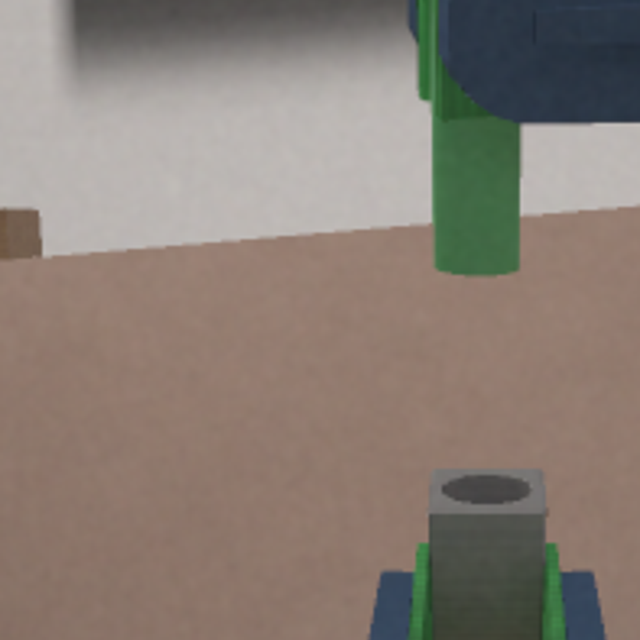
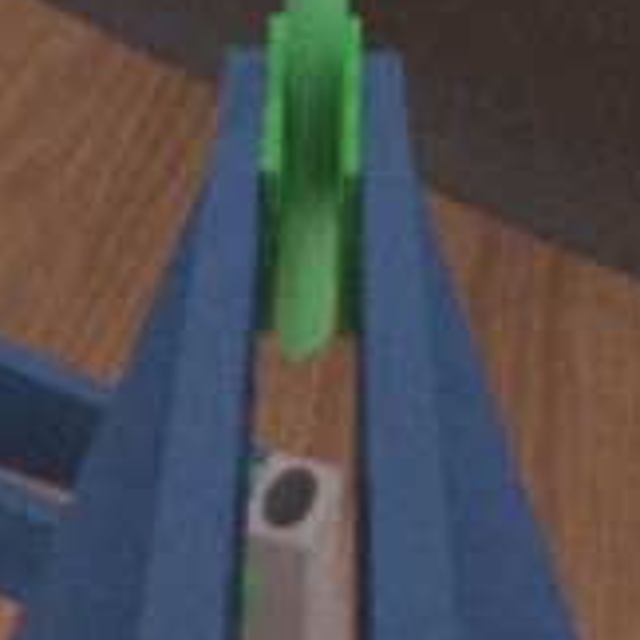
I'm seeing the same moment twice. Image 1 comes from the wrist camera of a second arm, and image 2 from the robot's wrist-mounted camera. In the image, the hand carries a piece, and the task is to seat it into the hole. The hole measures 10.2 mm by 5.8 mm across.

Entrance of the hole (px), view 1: (487, 488)
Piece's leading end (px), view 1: (476, 267)
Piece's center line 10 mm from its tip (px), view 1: (476, 176)
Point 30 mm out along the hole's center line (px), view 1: (487, 246)
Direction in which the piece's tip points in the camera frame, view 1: [0.00, 0.93, 0.38]
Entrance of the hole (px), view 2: (289, 496)
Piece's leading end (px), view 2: (306, 330)
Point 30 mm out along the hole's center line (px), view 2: (291, 314)
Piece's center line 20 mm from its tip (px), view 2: (310, 183)
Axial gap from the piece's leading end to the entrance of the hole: 27.2 mm
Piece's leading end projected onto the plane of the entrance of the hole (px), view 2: (303, 492)
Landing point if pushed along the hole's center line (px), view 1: (477, 482)

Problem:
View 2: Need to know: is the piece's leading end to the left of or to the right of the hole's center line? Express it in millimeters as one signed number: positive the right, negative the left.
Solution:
1.6

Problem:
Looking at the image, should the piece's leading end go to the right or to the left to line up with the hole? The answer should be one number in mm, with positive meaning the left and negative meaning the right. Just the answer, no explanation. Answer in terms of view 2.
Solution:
1.6

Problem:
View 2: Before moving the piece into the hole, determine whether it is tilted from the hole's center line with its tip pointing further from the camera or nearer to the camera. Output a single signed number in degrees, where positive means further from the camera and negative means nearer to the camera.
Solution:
0

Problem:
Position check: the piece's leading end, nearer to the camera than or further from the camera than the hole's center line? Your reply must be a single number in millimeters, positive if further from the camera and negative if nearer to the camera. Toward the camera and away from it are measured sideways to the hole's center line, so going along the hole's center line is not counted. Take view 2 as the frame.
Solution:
0.7

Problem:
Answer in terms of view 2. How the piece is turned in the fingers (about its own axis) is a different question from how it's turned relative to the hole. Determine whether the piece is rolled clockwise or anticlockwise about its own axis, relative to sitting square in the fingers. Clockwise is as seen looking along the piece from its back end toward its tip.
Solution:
Clockwise
